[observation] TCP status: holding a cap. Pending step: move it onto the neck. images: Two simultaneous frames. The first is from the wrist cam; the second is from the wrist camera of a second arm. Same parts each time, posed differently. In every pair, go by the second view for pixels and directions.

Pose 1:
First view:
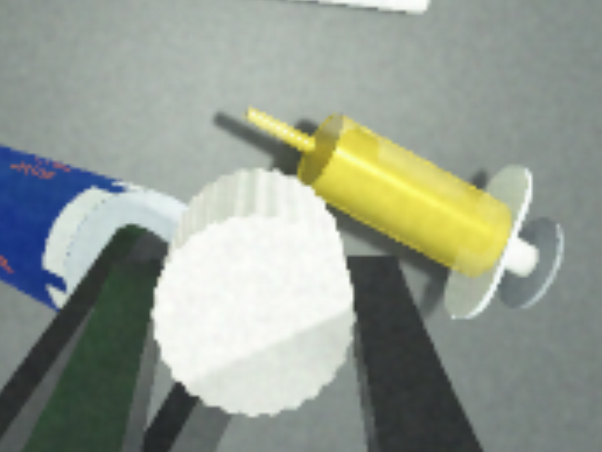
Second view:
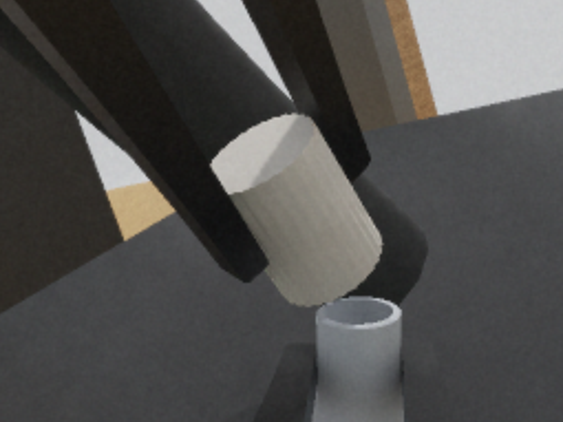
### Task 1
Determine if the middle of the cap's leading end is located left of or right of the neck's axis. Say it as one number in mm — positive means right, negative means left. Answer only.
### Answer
-5.1
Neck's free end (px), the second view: (358, 311)
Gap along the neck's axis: 7.3 mm

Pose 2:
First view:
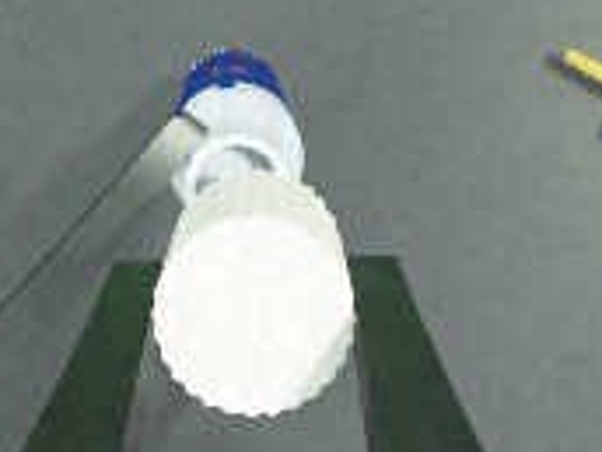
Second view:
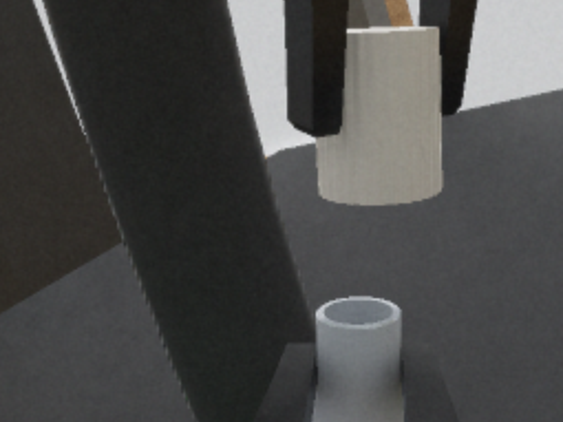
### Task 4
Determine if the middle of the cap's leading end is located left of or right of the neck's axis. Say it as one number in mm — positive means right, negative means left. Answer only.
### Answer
+4.2
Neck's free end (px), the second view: (358, 311)
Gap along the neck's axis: 23.6 mm

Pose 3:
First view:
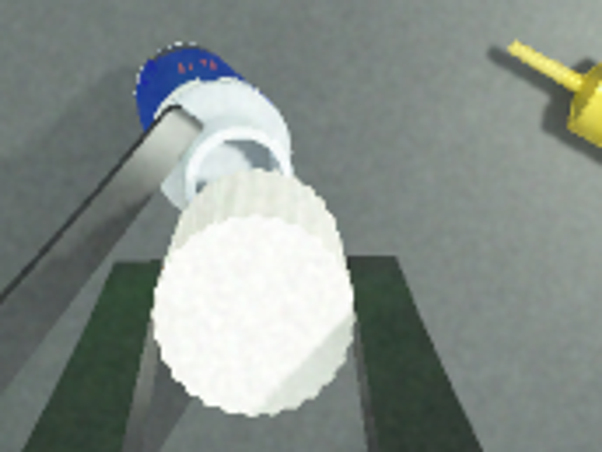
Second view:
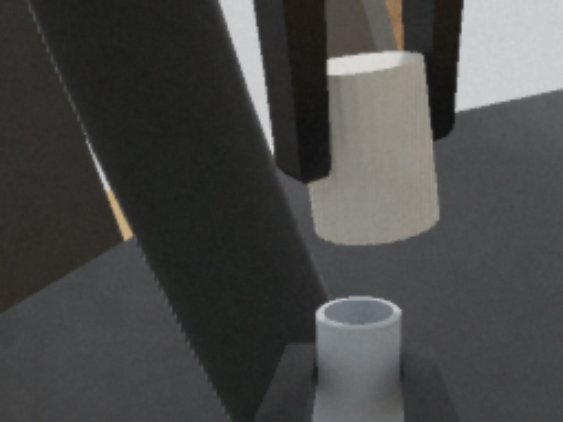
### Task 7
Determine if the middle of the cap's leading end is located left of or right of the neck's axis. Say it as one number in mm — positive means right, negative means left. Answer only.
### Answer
+3.6
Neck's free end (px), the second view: (358, 311)
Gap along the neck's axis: 18.4 mm

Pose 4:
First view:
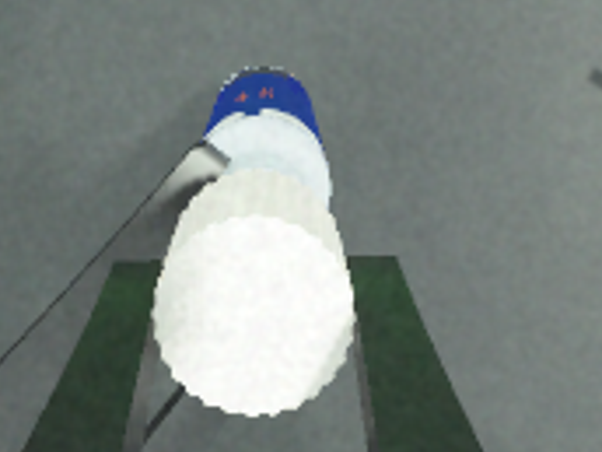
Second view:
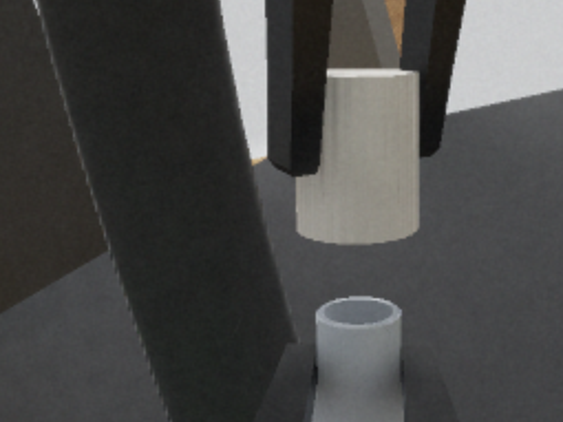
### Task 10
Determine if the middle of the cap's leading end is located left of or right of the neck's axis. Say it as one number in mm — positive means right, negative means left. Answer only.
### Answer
0.0
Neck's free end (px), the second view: (358, 311)
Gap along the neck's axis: 16.2 mm

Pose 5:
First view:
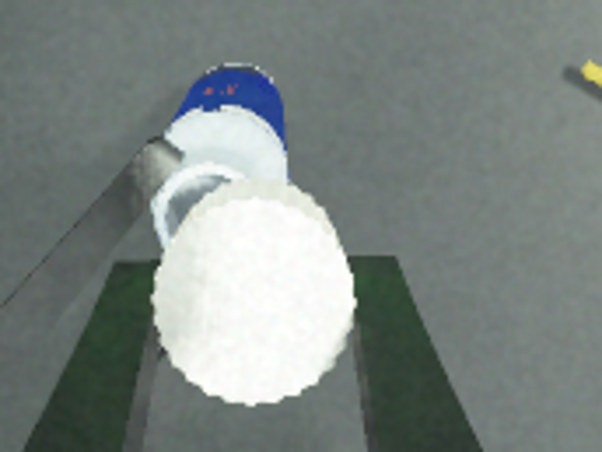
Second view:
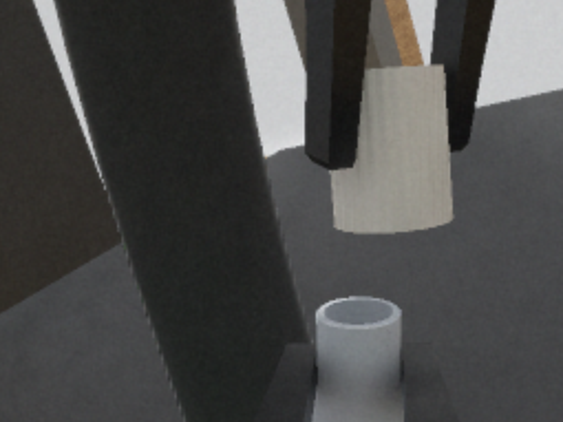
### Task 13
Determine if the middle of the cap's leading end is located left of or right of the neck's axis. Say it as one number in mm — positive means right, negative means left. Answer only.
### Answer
+6.7
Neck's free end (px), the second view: (358, 311)
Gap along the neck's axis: 16.5 mm
